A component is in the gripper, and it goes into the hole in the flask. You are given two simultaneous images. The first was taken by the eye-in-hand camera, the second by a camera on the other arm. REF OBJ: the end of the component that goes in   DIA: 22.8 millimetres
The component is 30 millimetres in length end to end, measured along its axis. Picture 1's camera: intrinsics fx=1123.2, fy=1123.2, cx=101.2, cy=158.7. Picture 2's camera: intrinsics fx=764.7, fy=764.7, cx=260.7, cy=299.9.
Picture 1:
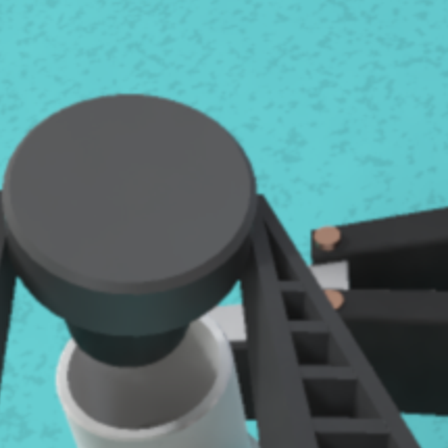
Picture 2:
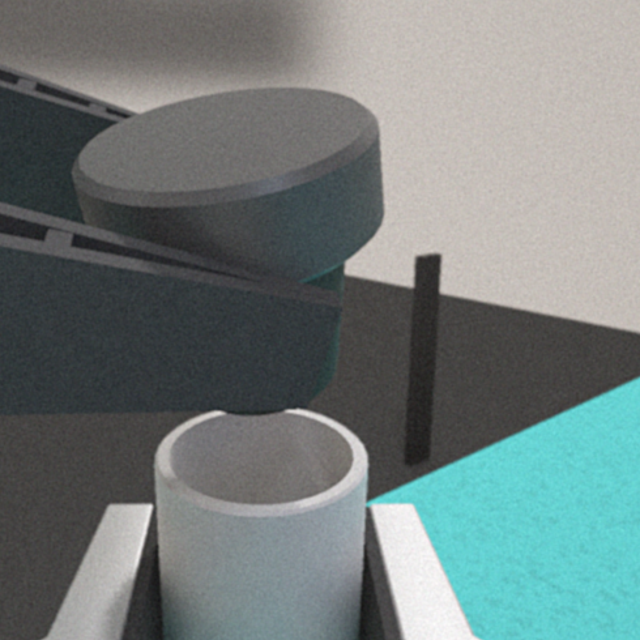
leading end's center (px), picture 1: (127, 312)
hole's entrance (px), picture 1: (142, 364)
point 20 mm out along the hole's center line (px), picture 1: (117, 274)
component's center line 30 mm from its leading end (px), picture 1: (129, 183)
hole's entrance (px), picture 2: (261, 452)
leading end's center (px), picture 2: (263, 368)
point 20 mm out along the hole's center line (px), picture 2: (261, 304)
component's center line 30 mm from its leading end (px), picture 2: (223, 134)
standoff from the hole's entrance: 11.6 mm
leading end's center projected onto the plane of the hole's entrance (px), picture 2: (263, 451)
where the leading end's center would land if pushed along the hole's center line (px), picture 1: (141, 363)
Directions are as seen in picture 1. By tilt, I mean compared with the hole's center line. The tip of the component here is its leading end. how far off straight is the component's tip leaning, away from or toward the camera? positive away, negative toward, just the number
+12°
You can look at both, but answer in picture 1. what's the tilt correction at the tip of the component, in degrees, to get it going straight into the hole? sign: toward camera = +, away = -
+12°
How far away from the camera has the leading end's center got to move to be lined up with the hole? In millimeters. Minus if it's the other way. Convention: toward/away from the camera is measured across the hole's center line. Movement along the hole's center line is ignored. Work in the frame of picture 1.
-0.3
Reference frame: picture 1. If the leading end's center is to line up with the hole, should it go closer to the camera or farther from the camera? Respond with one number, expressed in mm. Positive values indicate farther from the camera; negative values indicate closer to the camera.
-0.3
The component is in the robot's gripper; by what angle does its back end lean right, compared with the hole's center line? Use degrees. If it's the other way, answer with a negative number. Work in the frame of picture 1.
9
